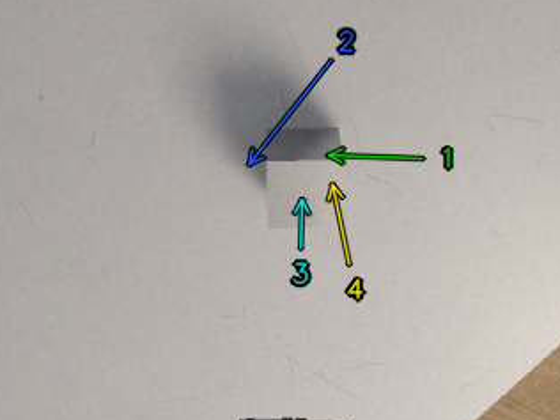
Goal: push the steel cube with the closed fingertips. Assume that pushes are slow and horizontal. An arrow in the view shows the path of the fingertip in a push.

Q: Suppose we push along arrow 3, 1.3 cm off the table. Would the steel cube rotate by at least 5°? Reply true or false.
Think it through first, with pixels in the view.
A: The push goes from (300, 248) to (302, 199).
In the view, it goes mostly up.
The center of mass is at (303, 177).
The push's line passes through the center of mass.
Pushing up, through the center of mass, slides it with almost no turn.
Answer: false
